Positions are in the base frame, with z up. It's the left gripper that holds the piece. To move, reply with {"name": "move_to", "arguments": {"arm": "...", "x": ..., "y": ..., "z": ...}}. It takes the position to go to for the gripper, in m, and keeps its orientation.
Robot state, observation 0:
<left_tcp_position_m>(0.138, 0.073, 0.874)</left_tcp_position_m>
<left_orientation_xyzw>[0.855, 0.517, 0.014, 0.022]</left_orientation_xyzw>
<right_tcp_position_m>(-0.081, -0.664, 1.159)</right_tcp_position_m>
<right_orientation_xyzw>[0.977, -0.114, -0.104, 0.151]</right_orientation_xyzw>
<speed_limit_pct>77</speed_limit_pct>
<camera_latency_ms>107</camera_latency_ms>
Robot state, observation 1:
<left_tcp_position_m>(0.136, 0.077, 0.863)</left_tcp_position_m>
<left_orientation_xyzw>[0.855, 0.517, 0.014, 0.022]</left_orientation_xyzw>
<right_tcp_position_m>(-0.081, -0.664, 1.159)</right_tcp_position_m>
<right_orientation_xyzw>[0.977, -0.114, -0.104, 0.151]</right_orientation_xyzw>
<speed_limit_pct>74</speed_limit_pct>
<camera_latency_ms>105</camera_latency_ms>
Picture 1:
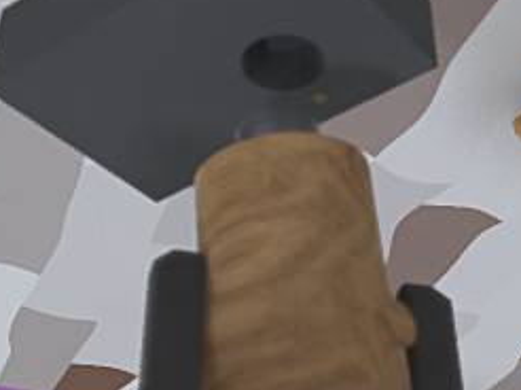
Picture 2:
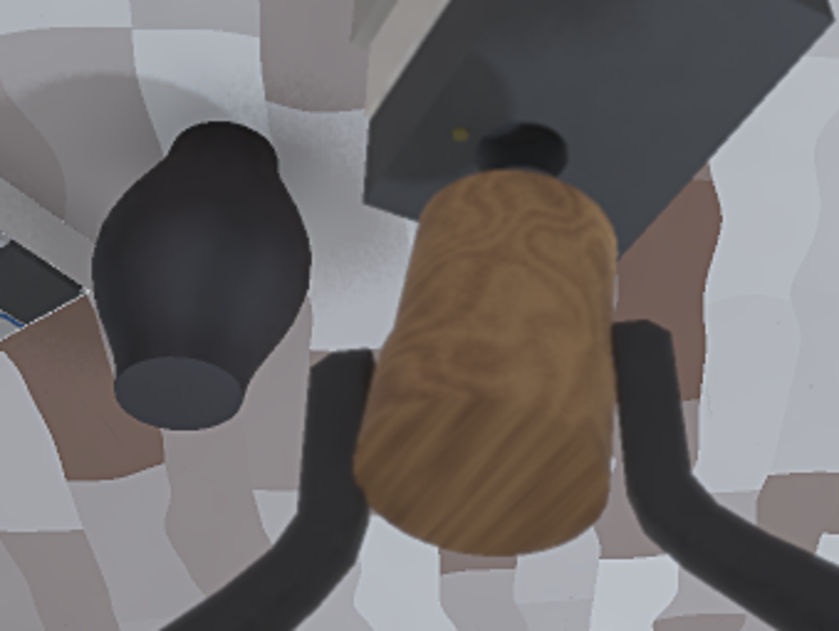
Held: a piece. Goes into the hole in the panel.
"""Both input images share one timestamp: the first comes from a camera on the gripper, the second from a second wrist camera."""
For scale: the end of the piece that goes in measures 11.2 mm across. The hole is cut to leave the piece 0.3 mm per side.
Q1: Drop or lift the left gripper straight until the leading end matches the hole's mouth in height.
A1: {"name": "move_to", "arguments": {"arm": "left", "x": 0.136, "y": 0.077, "z": 0.853}}

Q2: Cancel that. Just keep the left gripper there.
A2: {"name": "move_to", "arguments": {"arm": "left", "x": 0.136, "y": 0.077, "z": 0.863}}
